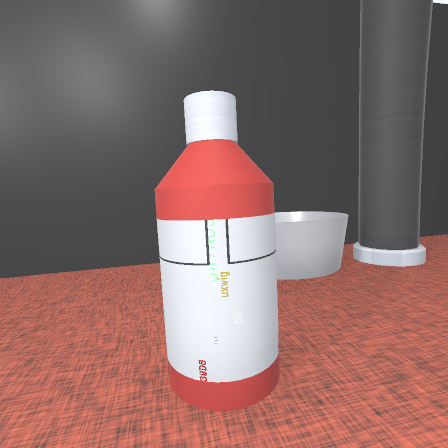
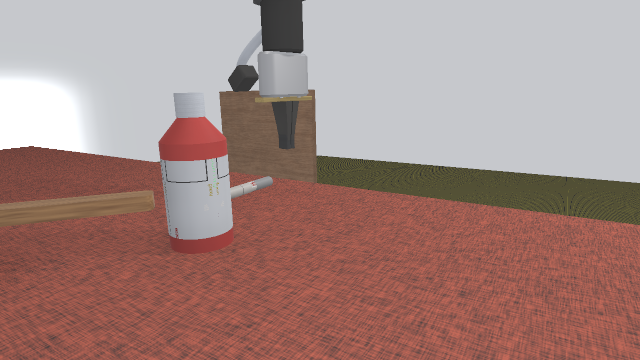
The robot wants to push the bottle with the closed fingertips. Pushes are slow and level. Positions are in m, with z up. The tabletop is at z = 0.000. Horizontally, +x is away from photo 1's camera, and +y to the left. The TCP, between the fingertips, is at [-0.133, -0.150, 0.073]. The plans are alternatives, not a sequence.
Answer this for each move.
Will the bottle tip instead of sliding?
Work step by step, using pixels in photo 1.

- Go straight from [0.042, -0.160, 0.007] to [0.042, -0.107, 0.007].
Center of mass: [218, 265]
Path: [345, 353] to [255, 357]
The push is 0.007 m up, and the edge of the base is 0.032 m past the center of mass.
Tipping takes table friction over about 4.6, and most tables have less.
Answer: No

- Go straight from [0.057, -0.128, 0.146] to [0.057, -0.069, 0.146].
Center of mass: [218, 265]
Path: [279, 119] to [179, 124]
The push is 0.146 m up, and the edge of the base is 0.032 m past the center of mass.
Tipping takes table friction over about 0.2, and most tables have more.
Answer: Yes

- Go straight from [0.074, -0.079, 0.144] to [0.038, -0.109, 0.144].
Center of mass: [218, 265]
Path: [198, 134] to [250, 116]
The push is 0.144 m up, and the edge of the base is 0.032 m past the center of mass.
Tipping takes table friction over about 0.2, and most tables have more.
Answer: Yes

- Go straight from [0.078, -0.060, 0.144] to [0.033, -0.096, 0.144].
Center of mass: [218, 265]
Path: [171, 137] to [225, 114]
The push is 0.144 m up, and the edge of the base is 0.032 m past the center of mass.
Tipping takes table friction over about 0.2, and most tables have more.
Answer: Yes

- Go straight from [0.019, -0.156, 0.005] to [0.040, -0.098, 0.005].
Center of mass: [218, 265]
Path: [357, 381] to [241, 363]
The push is 0.005 m up, and the edge of the base is 0.032 m past the center of mass.
Tipping takes table friction over about 6.4, and most tables have less.
Answer: No
